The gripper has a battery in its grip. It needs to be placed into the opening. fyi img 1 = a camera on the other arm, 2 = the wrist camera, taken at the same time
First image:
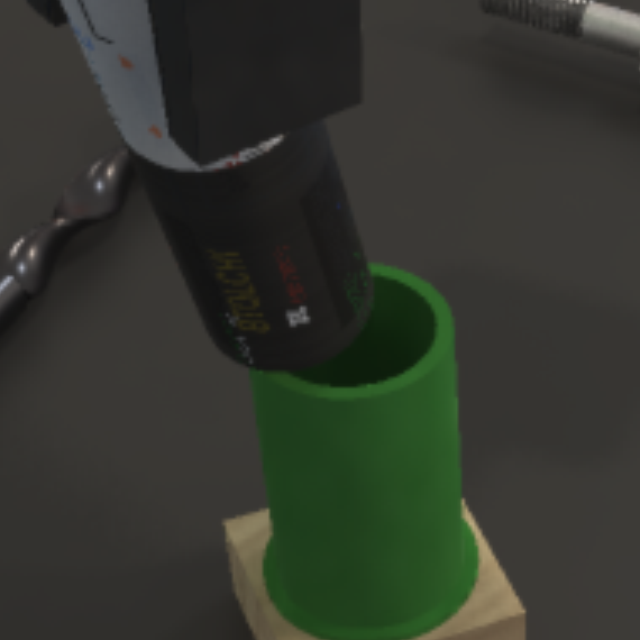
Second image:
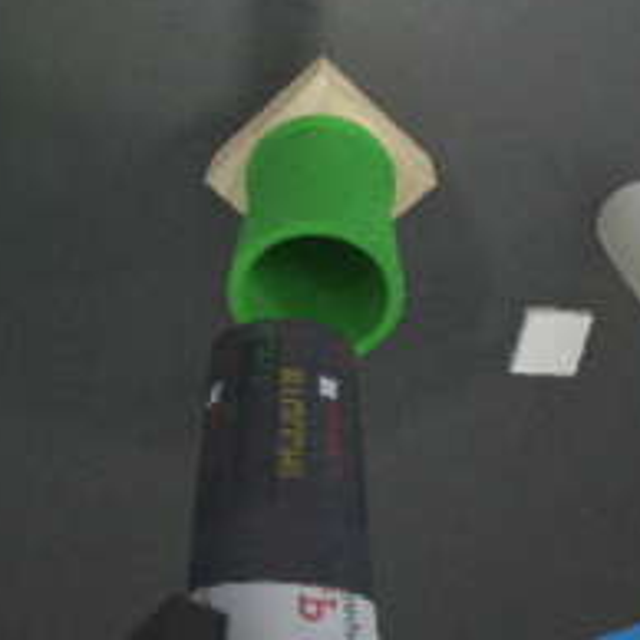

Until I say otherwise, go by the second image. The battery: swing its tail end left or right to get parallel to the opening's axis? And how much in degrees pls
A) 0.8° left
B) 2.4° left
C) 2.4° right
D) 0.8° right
B
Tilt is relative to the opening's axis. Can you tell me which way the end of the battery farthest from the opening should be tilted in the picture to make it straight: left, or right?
Left
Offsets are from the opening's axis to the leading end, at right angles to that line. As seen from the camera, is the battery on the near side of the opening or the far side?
far
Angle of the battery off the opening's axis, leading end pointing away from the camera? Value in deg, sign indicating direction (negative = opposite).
-17.0
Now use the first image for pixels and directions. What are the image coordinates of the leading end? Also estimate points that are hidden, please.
[288, 300]
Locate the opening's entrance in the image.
[349, 328]
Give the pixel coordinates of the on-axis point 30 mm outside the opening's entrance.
[330, 130]
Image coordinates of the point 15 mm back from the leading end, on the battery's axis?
[261, 227]
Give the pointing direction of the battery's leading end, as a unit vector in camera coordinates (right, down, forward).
[0.04, 0.44, 0.90]
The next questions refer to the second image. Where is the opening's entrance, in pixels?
[315, 296]
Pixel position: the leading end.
[284, 359]
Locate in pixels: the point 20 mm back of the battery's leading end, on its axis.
[281, 476]
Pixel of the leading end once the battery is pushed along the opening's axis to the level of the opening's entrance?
[287, 329]
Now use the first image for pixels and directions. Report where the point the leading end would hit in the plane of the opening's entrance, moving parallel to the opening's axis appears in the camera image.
[294, 350]
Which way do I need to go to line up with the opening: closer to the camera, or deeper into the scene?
Deeper into the scene.
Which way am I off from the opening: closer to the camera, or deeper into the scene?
Closer to the camera.
